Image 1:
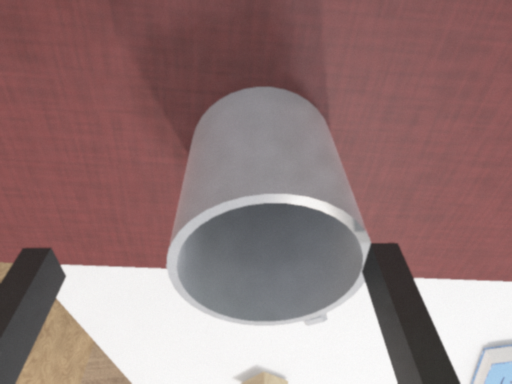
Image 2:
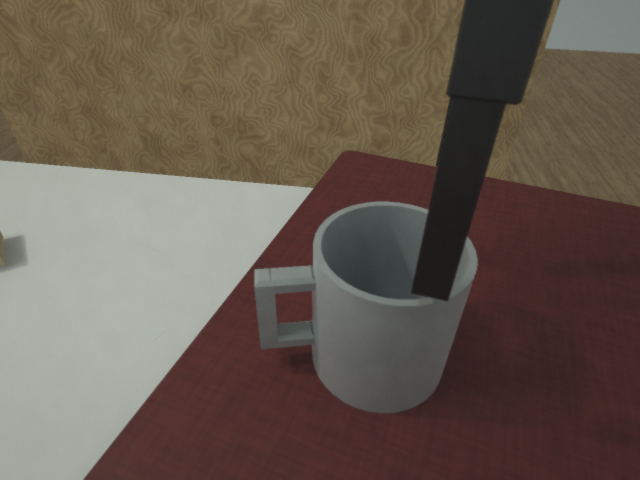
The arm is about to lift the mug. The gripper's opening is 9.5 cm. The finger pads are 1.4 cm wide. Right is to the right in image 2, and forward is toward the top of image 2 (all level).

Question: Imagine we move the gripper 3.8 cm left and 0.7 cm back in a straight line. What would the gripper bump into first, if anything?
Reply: Nothing
